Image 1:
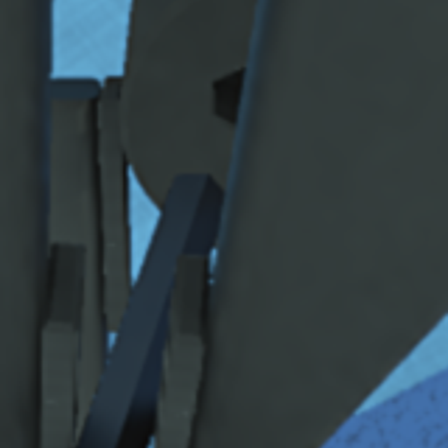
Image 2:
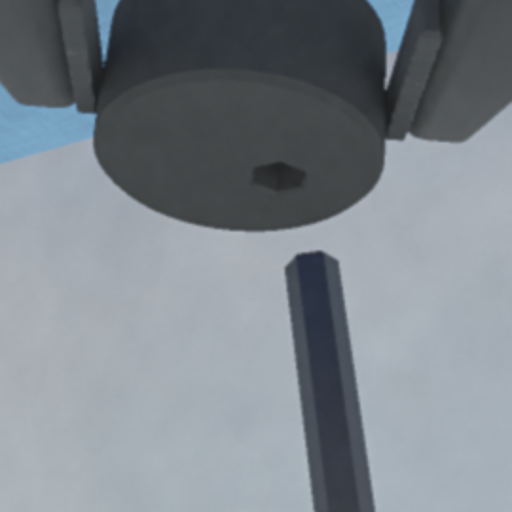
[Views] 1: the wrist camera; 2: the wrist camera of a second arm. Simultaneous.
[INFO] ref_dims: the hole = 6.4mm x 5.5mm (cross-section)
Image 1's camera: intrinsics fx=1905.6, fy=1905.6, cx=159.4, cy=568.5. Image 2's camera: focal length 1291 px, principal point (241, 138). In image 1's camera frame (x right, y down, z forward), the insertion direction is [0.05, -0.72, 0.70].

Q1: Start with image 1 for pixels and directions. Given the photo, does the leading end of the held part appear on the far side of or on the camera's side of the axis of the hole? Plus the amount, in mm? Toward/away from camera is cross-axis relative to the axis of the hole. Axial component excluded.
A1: 2.5 mm to the far side
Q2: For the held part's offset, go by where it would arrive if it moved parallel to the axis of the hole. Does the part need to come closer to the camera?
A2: Yes.
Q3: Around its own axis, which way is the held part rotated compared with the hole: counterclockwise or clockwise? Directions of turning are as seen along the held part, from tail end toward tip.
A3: Clockwise
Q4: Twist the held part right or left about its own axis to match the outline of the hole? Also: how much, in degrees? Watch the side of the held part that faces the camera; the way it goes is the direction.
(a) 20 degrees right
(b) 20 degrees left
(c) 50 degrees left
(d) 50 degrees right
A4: b
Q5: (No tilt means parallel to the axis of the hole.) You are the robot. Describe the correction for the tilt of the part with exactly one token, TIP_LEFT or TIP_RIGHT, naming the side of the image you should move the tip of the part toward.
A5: TIP_LEFT
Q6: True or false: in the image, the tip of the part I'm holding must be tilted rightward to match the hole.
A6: False
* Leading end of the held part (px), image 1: (197, 196)
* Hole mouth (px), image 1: (245, 101)
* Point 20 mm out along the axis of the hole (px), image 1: (241, 238)
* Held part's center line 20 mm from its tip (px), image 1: (147, 344)
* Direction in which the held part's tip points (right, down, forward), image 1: [0.21, -0.70, 0.68]
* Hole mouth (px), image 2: (278, 179)
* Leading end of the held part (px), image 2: (310, 261)
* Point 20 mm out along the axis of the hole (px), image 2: (267, 349)
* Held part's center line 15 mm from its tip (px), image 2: (329, 400)
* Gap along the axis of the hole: 10.9 mm
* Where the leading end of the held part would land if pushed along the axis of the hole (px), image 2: (315, 170)
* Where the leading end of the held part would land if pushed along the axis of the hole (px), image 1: (201, 124)
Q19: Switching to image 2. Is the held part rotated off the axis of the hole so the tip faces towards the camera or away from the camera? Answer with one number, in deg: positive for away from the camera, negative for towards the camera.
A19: -1
